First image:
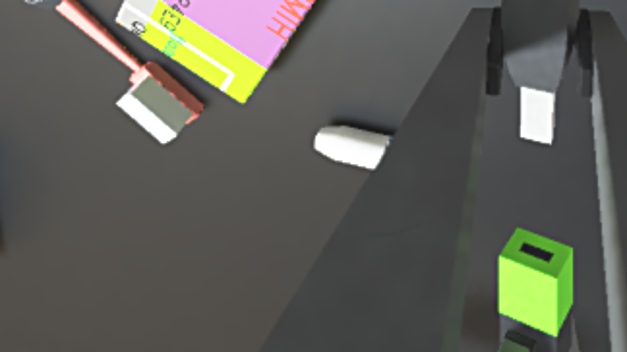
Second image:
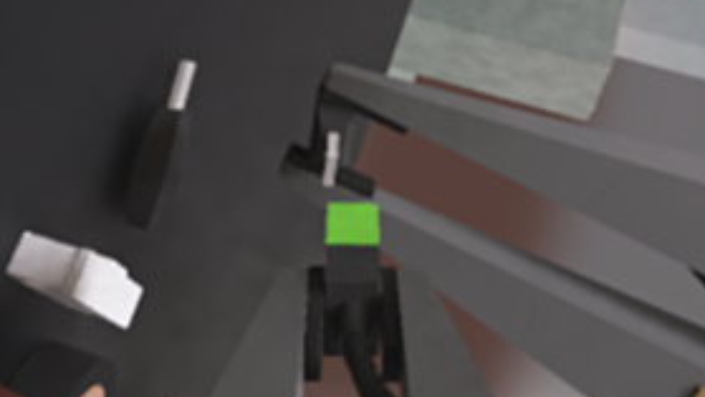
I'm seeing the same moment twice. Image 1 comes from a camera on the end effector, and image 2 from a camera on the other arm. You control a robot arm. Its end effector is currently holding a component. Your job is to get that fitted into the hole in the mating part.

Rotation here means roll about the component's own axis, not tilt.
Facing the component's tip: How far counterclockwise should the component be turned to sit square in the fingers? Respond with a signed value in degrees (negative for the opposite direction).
-17.4
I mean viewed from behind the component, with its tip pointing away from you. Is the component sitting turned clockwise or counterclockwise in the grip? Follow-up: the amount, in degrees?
clockwise, 17.4 degrees
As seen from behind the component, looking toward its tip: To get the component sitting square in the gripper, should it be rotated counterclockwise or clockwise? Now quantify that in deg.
counterclockwise, 17.4 degrees
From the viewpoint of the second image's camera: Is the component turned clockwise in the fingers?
no
